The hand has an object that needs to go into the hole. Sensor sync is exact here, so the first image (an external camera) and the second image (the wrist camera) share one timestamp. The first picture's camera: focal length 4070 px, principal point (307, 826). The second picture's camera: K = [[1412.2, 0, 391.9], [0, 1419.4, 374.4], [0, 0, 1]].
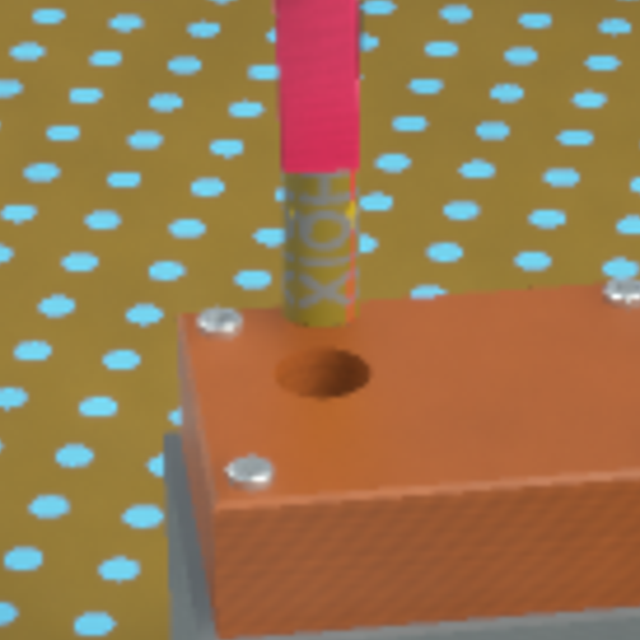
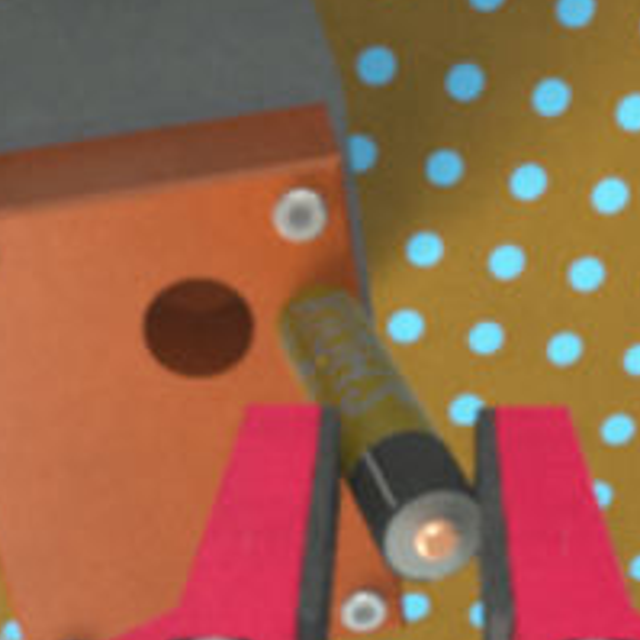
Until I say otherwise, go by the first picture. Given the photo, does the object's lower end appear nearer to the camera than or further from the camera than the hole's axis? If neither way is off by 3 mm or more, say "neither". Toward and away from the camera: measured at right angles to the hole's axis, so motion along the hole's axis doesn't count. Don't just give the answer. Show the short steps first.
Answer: The first picture: tip at (320, 315), hole at (322, 373)
The second picture: tip at (318, 323), hole at (199, 328)
Let g be the gap along the axis, d the offset away from the first picture's camera, and s the offset to the right in the first picture
s ≈ -0.1 mm
In the first picture it looks 7.8 mm out along the axis: 0.86 g + 0.51 d = 7.8
In the second picture it looks 13.8 mm across the axis (right is positive): 1.0 d + 0.04 s = 13.8
Solving: g = 0.9 mm, d = 13.8 mm
=> further
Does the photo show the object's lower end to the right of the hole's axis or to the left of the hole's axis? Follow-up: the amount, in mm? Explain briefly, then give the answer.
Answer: Tip at (320, 315), hole at (322, 373)
Gap along the axis ≈ 0.9 mm
Pushed straight in, it lands at (320, 321)
Its miss has a component of 1.0 px to the left
Scale that way ≈ 7.45 px/mm
Offset = 1.0 / 7.45 = 0.1 mm
=> 0.1 mm left
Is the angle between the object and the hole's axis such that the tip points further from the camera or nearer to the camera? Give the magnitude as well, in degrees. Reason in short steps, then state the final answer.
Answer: If it were straight, the object would be seen about 60° from end-on
It's seen about 69° from end-on
Its rear end leans 69 - 60 = 9° further from the camera, so its tip points nearer to the camera
=> 9° nearer
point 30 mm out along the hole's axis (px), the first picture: (319, 171)
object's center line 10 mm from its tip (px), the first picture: (320, 245)
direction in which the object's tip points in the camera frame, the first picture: [0.00, 0.88, 0.47]
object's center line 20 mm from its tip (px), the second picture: (364, 407)
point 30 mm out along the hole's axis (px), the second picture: (203, 464)
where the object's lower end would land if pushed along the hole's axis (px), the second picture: (317, 320)
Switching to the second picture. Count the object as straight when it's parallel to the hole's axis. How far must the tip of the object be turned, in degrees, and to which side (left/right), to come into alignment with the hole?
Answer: 9 degrees, right
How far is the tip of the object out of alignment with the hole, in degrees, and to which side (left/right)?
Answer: 9 degrees, left
